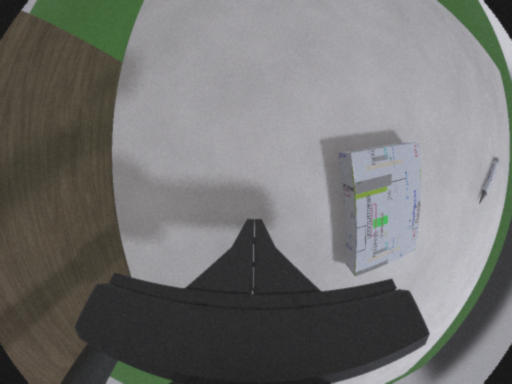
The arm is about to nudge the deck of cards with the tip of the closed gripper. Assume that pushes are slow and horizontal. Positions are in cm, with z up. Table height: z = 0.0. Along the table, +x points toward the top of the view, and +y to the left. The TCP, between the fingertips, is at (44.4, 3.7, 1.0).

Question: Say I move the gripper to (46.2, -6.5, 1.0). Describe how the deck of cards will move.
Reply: It slides, and turns clockwise by about 20° (seen from above).

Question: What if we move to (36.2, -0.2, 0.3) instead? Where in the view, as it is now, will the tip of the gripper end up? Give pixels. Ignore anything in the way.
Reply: (301, 307)

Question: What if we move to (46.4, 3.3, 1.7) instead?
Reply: (260, 192)
